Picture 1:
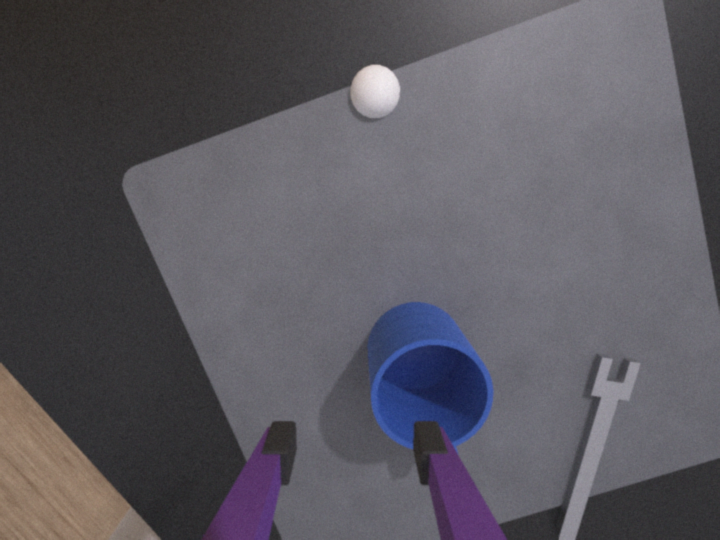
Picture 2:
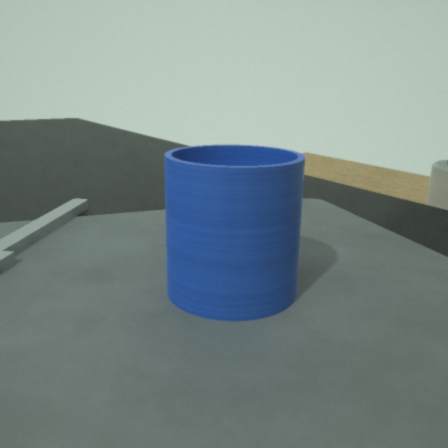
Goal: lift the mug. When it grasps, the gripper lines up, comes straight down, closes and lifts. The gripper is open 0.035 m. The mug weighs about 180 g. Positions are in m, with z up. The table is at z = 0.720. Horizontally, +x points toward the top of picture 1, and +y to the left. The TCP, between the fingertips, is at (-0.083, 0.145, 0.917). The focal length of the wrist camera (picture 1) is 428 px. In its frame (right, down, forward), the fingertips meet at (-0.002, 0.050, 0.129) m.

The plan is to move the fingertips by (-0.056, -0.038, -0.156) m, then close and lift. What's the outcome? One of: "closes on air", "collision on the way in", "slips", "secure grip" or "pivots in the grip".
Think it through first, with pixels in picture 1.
Open fingertips: (385, 376) and (436, 376)
Their height above the table: 0.042 m
Way in: a finger hits the mug at (377, 405).
Answer: collision on the way in

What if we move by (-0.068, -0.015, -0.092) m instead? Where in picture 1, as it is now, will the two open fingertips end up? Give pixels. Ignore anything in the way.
(350, 449) and (415, 449)

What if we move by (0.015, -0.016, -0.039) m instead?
(351, 342) and (442, 342)
